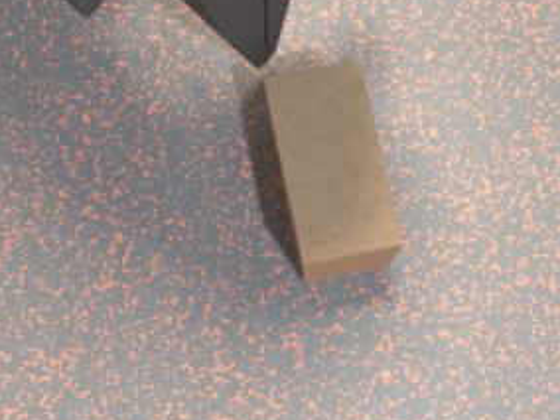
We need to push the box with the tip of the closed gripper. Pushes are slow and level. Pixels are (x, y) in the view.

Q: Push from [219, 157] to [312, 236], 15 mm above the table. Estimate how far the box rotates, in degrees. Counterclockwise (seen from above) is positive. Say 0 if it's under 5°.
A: 17
